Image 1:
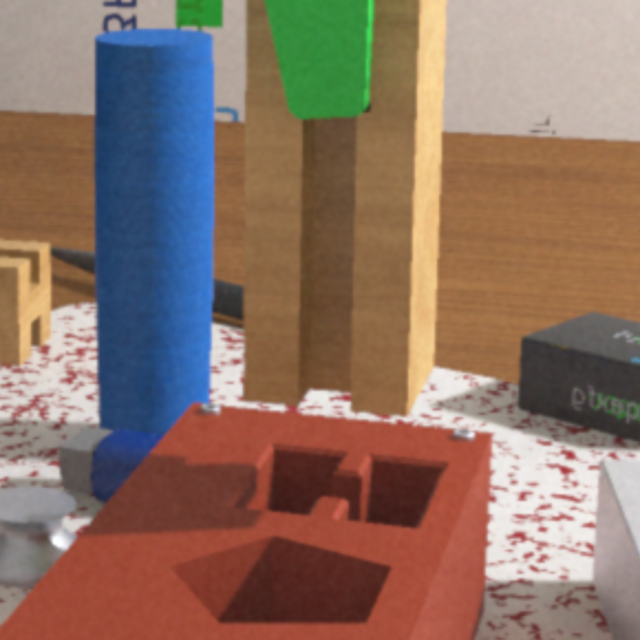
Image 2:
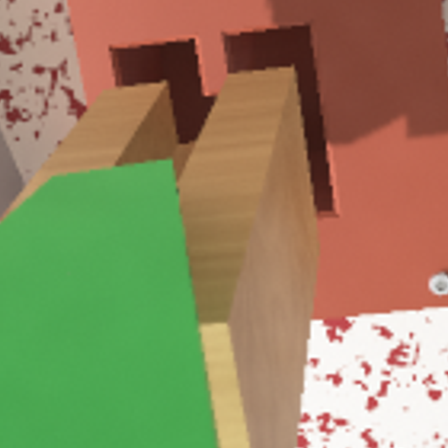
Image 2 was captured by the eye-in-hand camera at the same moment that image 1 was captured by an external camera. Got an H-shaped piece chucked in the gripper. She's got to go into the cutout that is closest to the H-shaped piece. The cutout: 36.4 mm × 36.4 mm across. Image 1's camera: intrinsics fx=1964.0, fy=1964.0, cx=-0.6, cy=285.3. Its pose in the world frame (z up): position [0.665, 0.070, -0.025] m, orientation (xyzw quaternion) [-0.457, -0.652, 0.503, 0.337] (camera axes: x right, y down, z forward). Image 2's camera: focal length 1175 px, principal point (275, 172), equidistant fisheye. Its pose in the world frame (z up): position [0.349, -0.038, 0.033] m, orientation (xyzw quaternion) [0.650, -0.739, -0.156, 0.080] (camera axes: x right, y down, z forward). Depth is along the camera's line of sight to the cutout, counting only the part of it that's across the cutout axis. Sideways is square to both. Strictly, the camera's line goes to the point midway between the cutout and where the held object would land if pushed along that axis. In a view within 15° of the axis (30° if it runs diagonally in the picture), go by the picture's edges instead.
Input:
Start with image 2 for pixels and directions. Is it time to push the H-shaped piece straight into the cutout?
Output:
Yes. It's lined up and straight, so slide it straight in.
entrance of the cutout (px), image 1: (340, 483)
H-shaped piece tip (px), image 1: (340, 384)
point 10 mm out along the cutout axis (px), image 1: (341, 437)
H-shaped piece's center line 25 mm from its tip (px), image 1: (343, 265)
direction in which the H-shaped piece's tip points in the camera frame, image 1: [0.03, 0.96, 0.27]
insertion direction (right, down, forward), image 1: [0.02, 0.96, 0.27]
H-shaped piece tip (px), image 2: (213, 169)
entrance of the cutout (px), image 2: (225, 131)
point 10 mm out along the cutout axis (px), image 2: (219, 148)
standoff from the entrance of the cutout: 21.5 mm
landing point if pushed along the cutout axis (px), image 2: (228, 131)
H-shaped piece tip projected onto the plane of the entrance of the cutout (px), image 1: (337, 483)
